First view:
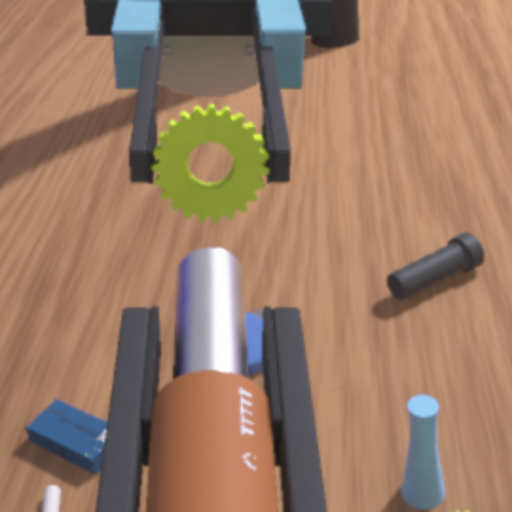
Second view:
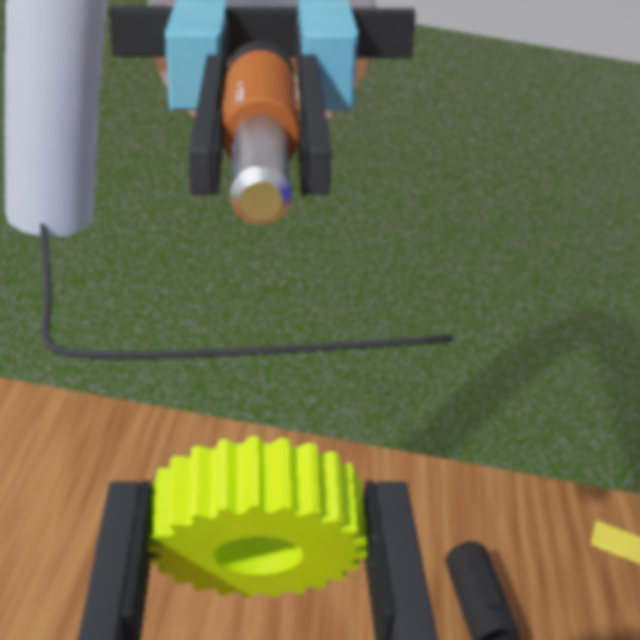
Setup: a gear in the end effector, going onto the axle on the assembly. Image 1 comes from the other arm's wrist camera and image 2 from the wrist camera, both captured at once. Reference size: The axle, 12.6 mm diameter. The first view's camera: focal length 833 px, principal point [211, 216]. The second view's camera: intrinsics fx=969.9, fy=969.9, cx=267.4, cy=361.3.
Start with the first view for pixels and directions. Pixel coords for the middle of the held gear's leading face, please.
[210, 166]
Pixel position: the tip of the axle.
[209, 267]
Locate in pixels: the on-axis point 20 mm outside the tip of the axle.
[209, 211]
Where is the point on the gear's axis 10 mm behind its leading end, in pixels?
[210, 160]
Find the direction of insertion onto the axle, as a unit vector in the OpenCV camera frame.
[0.01, 0.56, -0.83]
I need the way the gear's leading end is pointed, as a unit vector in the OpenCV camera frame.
[0.02, 0.21, -0.98]
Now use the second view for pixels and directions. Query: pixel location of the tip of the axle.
[260, 200]
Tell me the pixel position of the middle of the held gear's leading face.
[257, 491]
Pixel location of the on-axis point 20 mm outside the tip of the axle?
[261, 243]
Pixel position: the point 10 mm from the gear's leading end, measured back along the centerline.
[257, 551]
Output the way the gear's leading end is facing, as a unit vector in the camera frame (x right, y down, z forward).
[-0.02, -0.81, 0.58]
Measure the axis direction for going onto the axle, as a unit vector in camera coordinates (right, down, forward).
[-0.01, -0.55, 0.84]
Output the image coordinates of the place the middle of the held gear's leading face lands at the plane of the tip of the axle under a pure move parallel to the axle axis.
[257, 277]
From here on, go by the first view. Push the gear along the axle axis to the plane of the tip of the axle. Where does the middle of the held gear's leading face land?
[212, 336]
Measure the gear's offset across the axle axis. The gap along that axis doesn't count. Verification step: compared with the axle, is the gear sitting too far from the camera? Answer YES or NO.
YES
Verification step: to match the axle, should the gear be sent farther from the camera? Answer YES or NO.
NO
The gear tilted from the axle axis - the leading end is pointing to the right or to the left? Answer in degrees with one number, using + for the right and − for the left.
1
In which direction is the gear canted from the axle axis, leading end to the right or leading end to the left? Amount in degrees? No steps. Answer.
1° right
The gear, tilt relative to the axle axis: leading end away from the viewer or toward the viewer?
toward
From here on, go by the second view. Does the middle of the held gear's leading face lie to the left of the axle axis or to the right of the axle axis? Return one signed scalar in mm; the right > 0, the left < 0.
-0.7
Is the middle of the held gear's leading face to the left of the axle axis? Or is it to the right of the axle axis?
left
